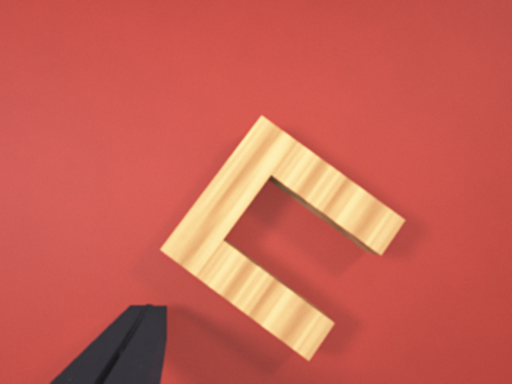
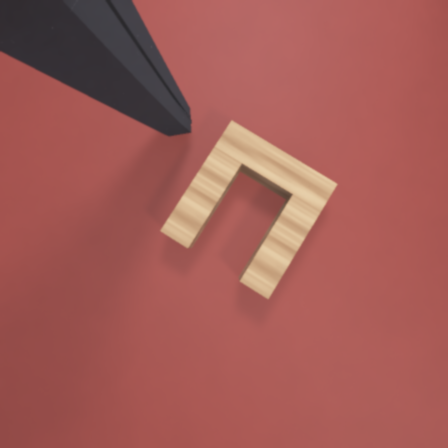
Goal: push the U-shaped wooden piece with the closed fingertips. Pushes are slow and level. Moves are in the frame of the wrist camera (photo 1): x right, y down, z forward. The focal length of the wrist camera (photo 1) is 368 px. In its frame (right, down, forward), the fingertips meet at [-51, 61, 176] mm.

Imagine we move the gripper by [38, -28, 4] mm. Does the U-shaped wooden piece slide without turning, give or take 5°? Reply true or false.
true

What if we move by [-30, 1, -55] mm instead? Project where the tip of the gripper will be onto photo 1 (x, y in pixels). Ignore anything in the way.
[10, 382]

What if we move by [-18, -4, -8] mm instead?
[106, 316]
